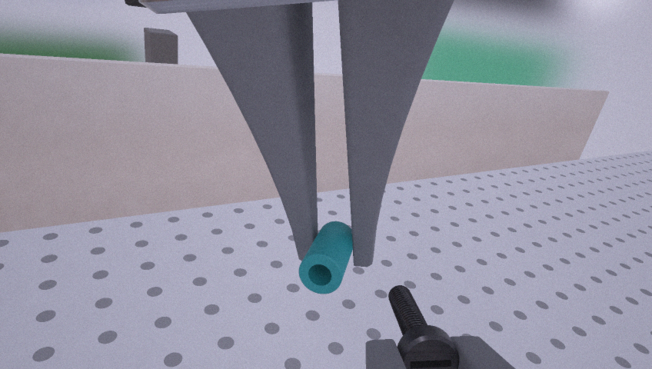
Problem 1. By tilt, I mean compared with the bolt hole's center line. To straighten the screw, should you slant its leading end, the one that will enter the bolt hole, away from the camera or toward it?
toward
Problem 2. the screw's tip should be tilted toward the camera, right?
yes
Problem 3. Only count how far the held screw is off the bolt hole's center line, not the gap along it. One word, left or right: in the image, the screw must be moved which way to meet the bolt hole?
left
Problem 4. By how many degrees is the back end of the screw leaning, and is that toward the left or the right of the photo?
13°, toward the right.
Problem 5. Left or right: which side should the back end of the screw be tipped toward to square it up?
Left
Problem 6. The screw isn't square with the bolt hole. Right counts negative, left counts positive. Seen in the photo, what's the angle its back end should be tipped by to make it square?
13°
